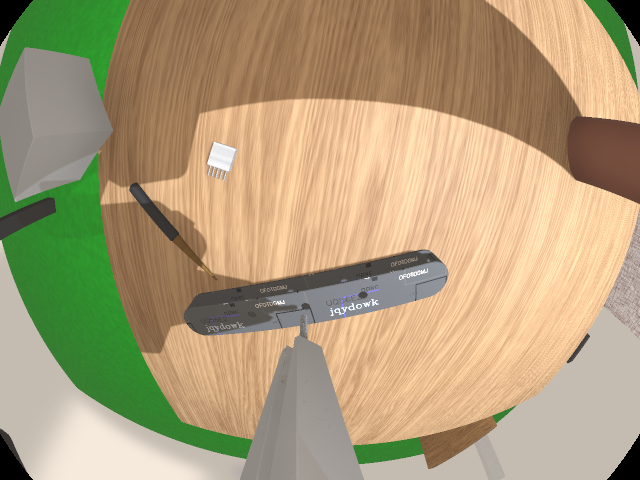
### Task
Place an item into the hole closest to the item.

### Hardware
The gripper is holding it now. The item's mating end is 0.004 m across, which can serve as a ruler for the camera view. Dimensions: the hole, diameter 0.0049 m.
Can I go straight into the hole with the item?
Yes. It's lined up and straight, so guide it straight in.
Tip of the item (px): (304, 316)
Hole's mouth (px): (305, 306)
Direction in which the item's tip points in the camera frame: [-0.03, -0.38, 0.93]
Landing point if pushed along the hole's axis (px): (304, 306)
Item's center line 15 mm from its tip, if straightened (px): (303, 336)
